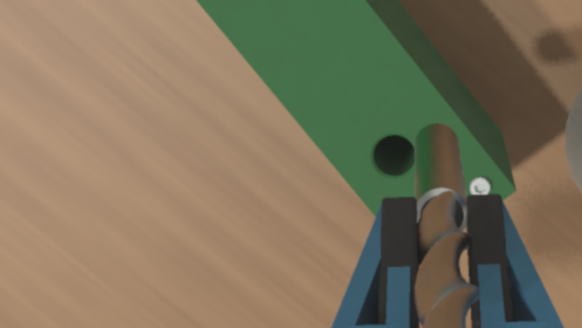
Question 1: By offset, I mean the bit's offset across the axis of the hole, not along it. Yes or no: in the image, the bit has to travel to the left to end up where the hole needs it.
Yes

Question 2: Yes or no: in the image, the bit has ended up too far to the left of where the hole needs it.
No

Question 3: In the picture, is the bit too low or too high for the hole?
It's too high in the picture.

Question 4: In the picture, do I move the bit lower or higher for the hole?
Move it lower in the picture.

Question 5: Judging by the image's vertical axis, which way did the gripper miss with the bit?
Up
